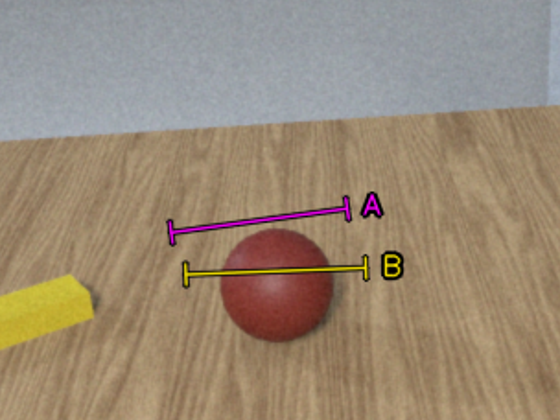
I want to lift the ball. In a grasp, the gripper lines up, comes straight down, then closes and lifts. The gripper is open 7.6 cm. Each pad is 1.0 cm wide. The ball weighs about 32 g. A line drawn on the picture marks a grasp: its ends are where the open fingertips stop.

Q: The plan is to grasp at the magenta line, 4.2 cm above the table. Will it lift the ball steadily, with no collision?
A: No.
